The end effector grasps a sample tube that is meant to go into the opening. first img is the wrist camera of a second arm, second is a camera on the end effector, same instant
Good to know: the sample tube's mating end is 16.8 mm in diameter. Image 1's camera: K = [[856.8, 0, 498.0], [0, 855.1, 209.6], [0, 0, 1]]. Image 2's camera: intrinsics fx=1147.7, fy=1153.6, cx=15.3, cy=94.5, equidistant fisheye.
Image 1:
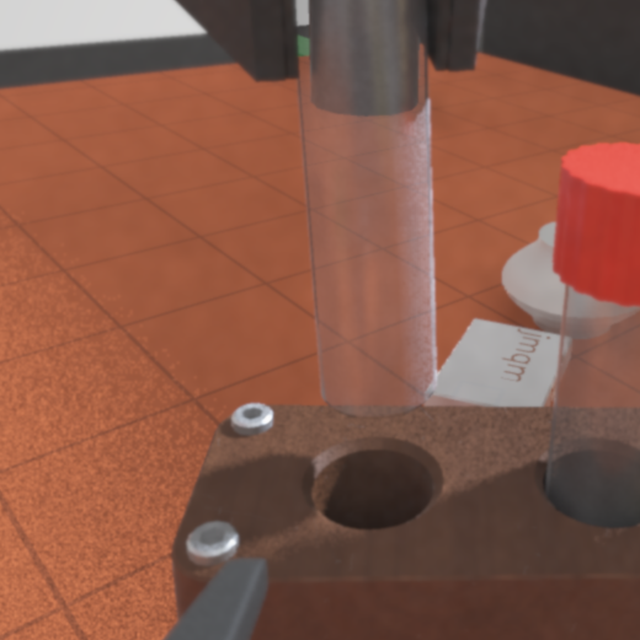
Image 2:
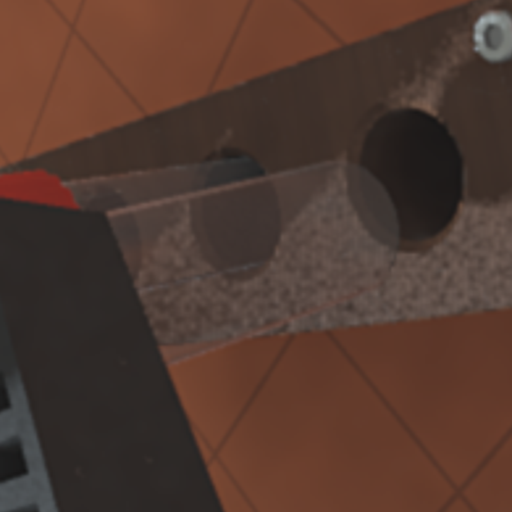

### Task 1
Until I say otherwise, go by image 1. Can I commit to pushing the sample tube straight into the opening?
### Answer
No. Swing the sample tube's rear end 3° right and 3° toward the camera, pivoting on its tip. Shift the sample tube 0.7 mm left and 4.9 mm toward the camera. Then slide it straight in.
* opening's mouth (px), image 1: [373, 479]
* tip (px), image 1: [379, 390]
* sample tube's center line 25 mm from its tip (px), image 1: [371, 230]
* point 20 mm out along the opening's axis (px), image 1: [374, 361]
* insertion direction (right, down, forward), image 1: [-0.06, 0.93, 0.37]
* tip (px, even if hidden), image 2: [348, 226]
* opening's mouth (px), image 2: [403, 175]
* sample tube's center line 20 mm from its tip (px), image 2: [240, 259]
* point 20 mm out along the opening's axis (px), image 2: [299, 195]
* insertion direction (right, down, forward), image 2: [0.84, -0.07, 0.54]
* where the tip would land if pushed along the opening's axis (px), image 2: [407, 213]
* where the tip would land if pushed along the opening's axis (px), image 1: [378, 458]
